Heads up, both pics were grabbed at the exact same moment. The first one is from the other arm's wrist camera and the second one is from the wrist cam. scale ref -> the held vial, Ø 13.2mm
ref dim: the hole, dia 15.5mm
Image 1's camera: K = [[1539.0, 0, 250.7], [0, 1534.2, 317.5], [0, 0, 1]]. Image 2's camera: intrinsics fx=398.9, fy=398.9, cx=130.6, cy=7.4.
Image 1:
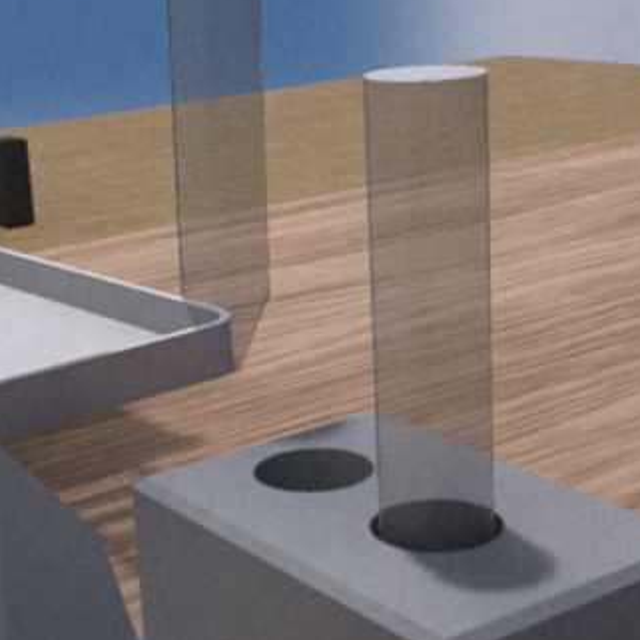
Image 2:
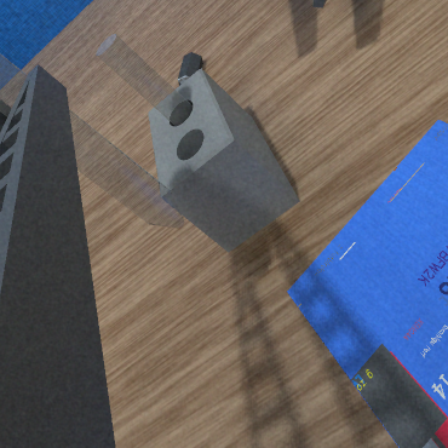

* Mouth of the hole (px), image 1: (313, 469)
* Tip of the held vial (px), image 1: (228, 370)
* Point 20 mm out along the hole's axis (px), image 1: (306, 319)
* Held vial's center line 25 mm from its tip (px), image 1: (222, 206)
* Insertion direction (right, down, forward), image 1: [0.06, 0.96, 0.27]
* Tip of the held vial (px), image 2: (180, 223)
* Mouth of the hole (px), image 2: (189, 144)
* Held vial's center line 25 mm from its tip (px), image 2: (131, 184)
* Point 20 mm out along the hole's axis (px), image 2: (159, 116)
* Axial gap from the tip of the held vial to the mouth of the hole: 3 mm
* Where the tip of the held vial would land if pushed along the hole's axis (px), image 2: (185, 227)
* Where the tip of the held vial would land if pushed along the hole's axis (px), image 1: (229, 387)
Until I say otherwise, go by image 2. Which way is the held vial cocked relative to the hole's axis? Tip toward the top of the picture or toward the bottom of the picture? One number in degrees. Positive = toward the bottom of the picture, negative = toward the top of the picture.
-1
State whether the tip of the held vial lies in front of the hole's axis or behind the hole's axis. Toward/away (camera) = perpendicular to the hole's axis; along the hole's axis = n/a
In front
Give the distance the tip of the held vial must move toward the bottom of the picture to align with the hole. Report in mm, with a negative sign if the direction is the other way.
-25
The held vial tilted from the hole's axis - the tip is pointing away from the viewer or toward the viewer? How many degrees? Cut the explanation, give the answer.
1° toward
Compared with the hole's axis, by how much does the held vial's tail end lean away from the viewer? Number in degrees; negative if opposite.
1
